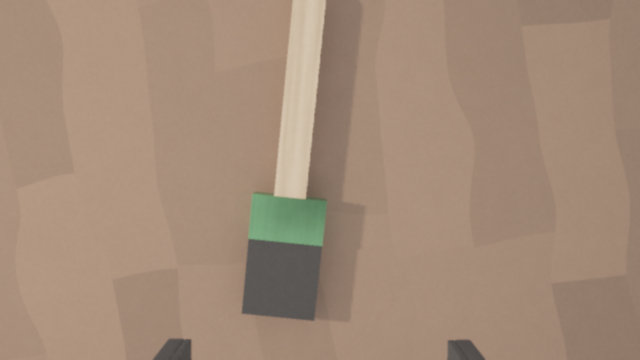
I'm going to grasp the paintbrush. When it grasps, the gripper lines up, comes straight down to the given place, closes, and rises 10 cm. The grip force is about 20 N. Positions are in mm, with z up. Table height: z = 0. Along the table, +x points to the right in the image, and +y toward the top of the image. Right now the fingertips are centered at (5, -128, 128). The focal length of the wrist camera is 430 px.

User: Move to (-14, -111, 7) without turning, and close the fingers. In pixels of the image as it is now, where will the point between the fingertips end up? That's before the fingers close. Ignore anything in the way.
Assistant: (287, 228)

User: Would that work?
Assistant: Yes.

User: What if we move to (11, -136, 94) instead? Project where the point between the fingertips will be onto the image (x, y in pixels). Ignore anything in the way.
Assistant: (335, 334)
